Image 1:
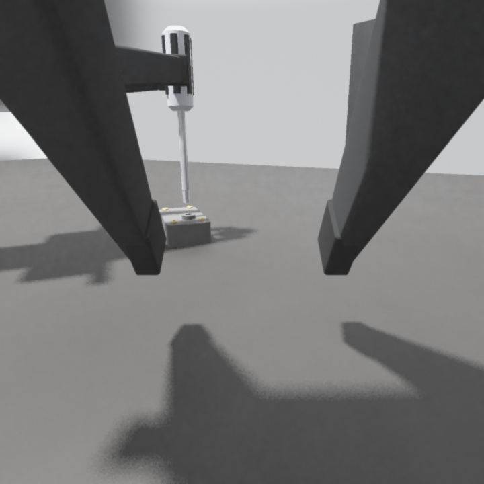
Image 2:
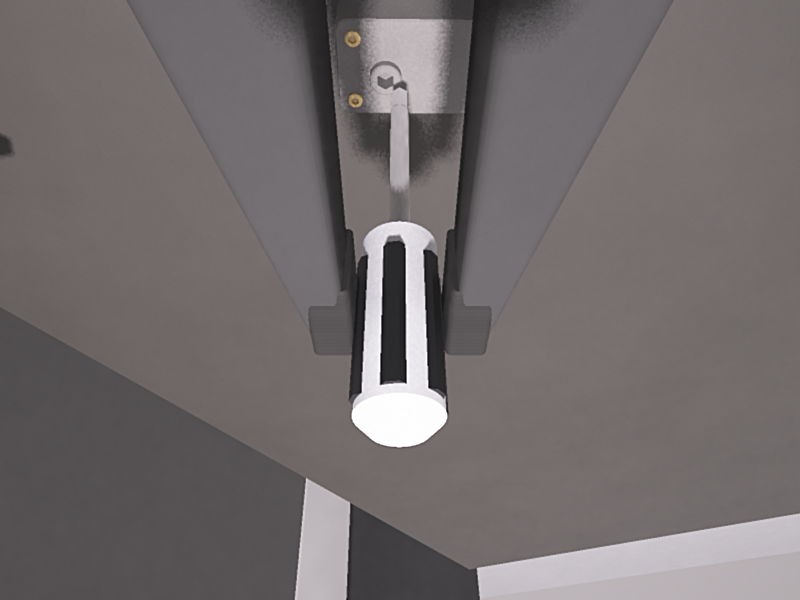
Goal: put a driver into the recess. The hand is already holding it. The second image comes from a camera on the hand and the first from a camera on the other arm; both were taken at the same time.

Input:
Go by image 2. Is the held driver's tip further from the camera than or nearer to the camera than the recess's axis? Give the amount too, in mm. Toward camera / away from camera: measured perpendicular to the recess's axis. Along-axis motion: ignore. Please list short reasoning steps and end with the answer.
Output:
Image 2: tip at [399, 94], recess at [385, 81]
Image 1: tip at [186, 202], recess at [188, 214]
Let g be the gap along the axis, d the offset away from image 2's camera, and s the offset to the right in image 2
s ≈ 4.4 mm
In image 2 it looks 3.9 mm out along the axis: 0.49 g + 0.87 d - 0.02 s = 3.9
In image 1 it looks 8.6 mm out along the axis: 0.98 g + 0.04 d + 0.21 s = 8.6
Solving: g = 7.8 mm, d = 0.2 mm
Final answer: further, 0.2 mm

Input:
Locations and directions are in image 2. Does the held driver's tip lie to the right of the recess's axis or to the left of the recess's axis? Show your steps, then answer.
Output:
Tip at [399, 94], recess at [385, 81]
Gap along the axis ≈ 7.9 mm
Pushed straight in, it lands at [399, 81]
Its miss has a component of 13.7 px to the right
Scale that way ≈ 3.15 px/mm
Offset = 13.7 / 3.15 = 4.3 mm
Final answer: right

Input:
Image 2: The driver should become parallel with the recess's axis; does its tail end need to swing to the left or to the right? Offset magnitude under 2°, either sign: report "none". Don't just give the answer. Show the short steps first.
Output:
Tip at [399, 94]
50 mm back along its center line: [399, 201]
If it were straight, that would be at [402, 201]
The difference has a component of 2.8 px to the left
At about 3.94 px/mm, that's 2.8 / 3.94 = 0.7 mm
Its tail end leans asin(0.7 / 50) = 1° that way, so its tip points to the right
Final answer: none

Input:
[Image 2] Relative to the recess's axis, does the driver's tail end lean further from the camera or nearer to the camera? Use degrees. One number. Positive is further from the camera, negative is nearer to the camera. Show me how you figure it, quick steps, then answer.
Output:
If it were straight, the driver would be seen about 31° from end-on
It's seen about 31° from end-on
Its tail end leans 31 - 31 = 0°
Final answer: 0
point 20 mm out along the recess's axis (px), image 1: [186, 187]
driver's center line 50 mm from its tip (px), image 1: [182, 132]
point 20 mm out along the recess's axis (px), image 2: [385, 116]
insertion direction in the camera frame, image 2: [-0.01, -0.77, 0.64]
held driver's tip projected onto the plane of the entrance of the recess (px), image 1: [187, 213]

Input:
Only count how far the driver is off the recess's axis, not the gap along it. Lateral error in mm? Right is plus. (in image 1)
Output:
-0.7 mm
